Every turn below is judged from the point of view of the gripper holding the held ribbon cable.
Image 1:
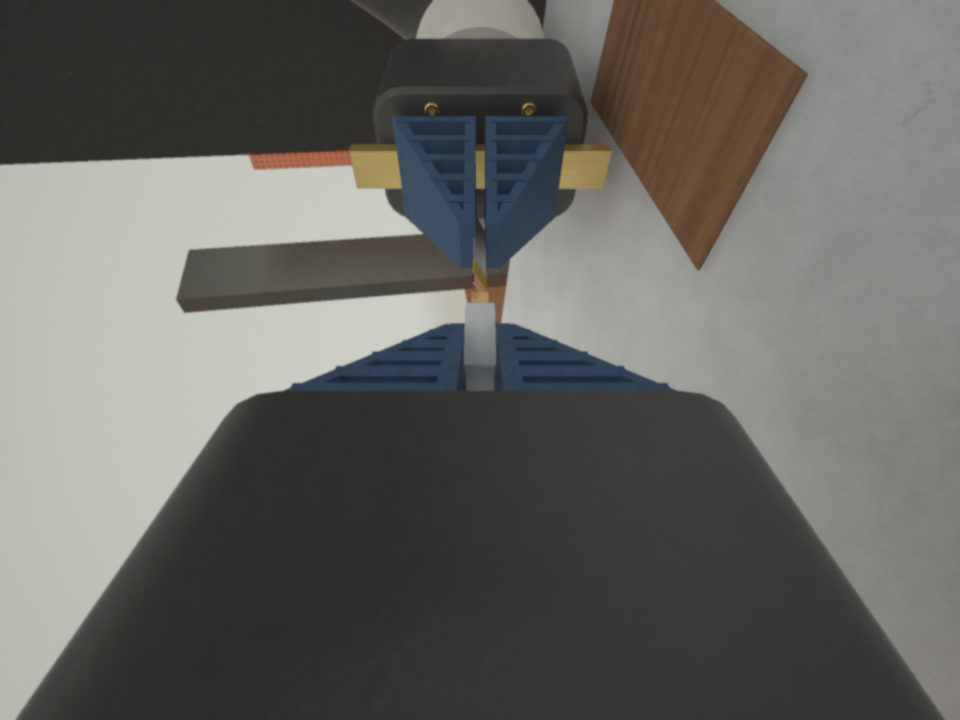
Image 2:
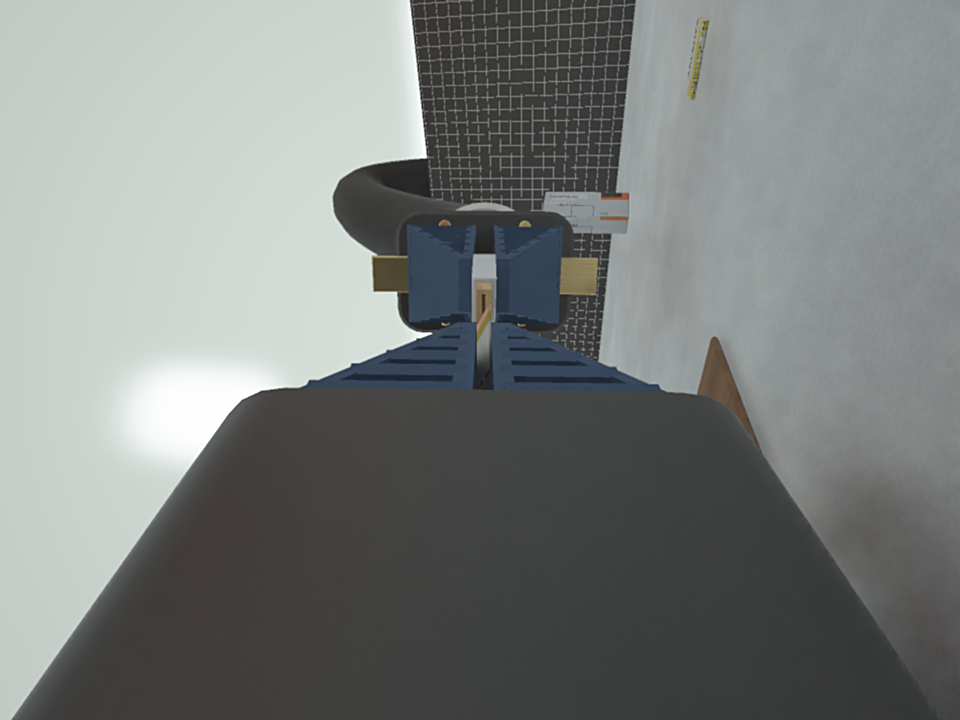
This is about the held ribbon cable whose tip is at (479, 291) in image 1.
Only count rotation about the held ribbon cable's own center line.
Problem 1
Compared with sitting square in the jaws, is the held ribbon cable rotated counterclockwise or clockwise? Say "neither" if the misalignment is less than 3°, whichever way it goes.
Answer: Clockwise
